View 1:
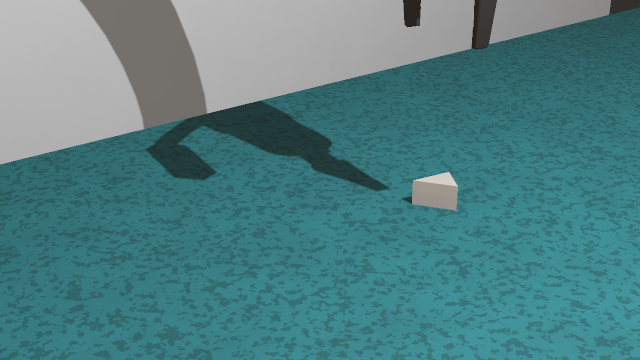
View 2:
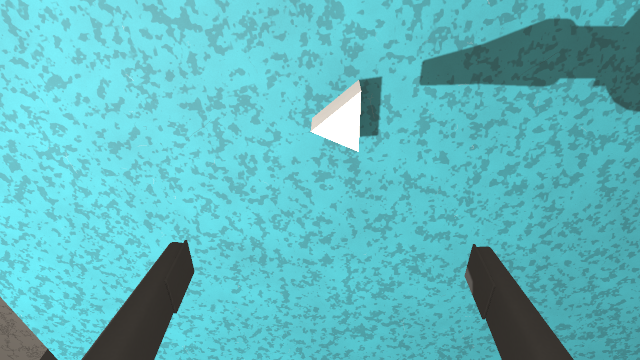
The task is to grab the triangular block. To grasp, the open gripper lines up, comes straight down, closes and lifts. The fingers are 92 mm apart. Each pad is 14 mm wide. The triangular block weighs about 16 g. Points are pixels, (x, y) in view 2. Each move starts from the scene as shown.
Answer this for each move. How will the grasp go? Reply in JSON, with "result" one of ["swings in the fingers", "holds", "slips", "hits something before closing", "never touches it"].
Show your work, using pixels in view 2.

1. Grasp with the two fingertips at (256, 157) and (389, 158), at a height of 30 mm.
Way in: clear.
Between the pads: nothing. They close 5 mm short of it.
Answer: {"result": "never touches it"}

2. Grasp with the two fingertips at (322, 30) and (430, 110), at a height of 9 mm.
Way in: clear.
Between the pads: nothing. They close 6 mm to the side of it.
Answer: {"result": "never touches it"}
